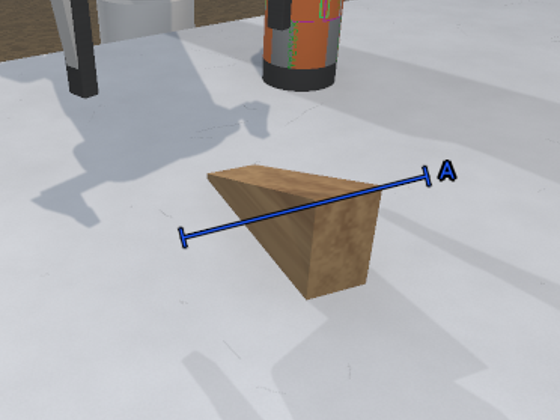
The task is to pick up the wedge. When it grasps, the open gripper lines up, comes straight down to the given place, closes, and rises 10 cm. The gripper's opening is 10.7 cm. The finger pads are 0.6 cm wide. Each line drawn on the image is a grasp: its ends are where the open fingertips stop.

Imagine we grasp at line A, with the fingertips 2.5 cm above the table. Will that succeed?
Yes.
